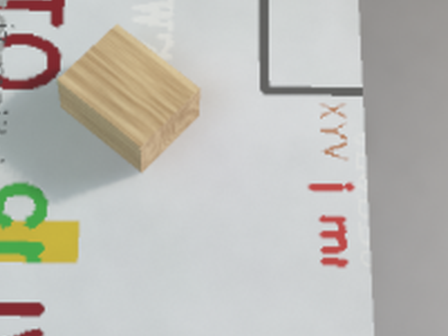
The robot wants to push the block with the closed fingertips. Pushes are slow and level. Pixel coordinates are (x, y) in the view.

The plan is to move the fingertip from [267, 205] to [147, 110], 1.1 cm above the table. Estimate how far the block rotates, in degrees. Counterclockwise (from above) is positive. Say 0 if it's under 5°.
0
